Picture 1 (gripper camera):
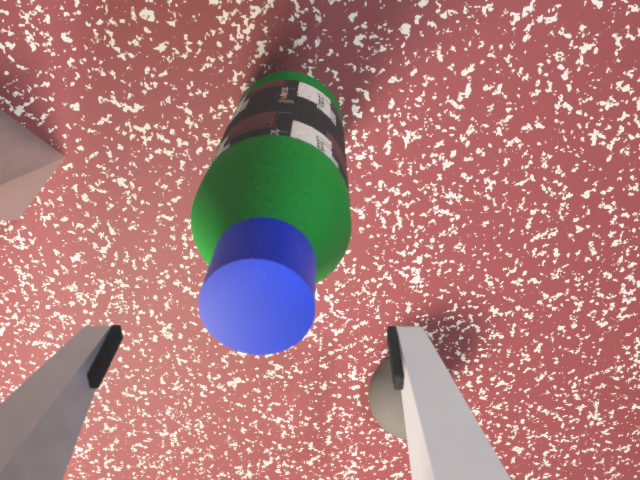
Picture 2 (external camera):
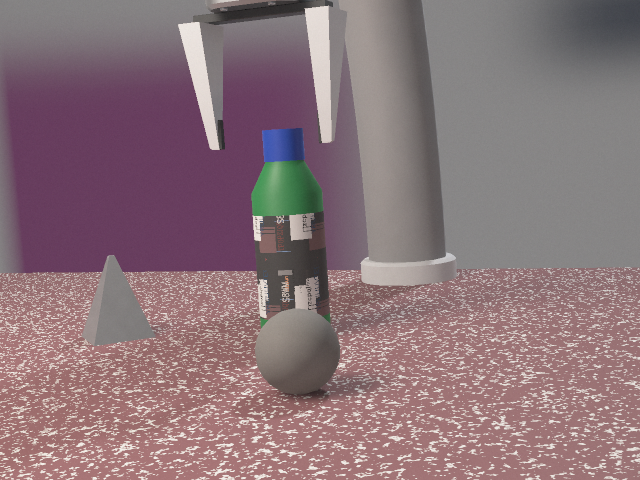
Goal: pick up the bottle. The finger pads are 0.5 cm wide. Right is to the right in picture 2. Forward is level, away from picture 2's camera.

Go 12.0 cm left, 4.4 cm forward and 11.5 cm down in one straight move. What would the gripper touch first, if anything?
The bottle
